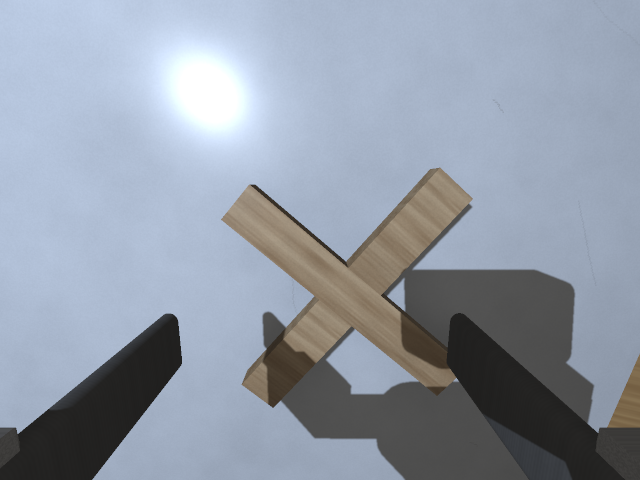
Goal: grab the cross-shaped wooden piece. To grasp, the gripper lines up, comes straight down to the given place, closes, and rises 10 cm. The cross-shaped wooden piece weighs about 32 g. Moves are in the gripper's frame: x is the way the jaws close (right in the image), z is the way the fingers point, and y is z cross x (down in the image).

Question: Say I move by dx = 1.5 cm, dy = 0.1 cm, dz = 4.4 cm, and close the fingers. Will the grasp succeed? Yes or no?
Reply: Yes

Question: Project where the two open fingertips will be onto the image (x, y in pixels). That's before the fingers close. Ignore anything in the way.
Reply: (258, 293) and (438, 293)

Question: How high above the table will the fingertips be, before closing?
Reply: 0.7 cm
